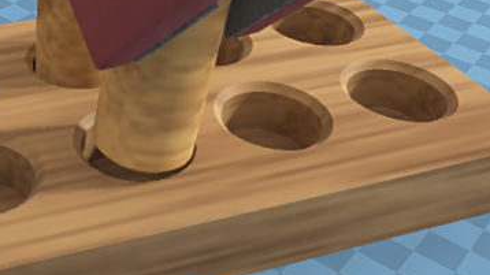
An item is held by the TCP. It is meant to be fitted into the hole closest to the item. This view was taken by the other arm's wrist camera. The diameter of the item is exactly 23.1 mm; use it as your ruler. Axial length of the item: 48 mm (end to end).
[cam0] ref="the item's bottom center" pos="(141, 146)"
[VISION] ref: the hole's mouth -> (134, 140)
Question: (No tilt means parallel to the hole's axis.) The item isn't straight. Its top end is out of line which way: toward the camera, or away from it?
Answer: away
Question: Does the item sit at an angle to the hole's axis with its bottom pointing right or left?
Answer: left
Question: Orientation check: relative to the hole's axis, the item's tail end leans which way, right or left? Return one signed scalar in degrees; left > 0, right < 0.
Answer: -4.6
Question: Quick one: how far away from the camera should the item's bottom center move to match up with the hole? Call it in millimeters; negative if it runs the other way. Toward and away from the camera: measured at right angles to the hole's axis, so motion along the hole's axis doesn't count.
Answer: 3.1
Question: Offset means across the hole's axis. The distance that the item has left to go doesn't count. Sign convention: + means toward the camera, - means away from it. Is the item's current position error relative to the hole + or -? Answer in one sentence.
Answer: The error is +.
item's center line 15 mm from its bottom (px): (152, 91)
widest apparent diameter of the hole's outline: 106 px
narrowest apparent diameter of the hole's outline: 65 px
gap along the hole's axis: 1.1 mm
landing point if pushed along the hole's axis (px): (140, 150)
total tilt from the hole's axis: 5.6°
